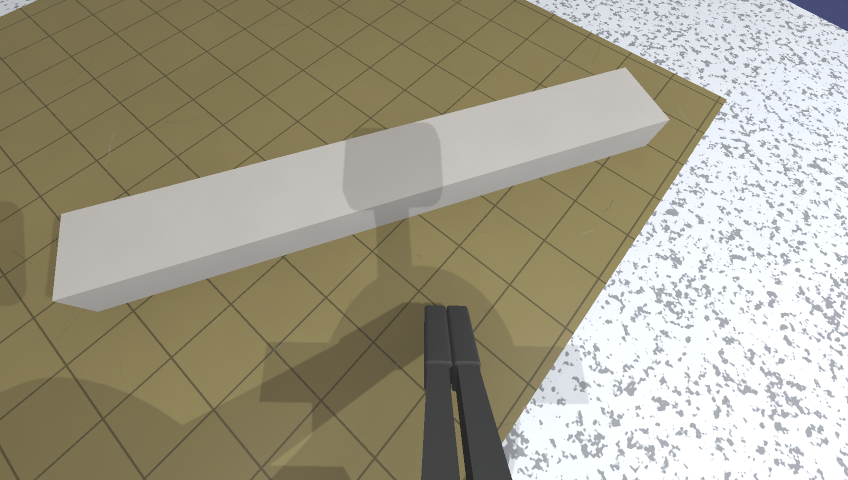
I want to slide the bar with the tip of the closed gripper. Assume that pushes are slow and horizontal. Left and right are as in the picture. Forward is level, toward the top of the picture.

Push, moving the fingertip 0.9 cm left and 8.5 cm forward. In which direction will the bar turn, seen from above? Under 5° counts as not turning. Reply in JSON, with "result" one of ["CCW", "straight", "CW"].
{"result": "CCW"}
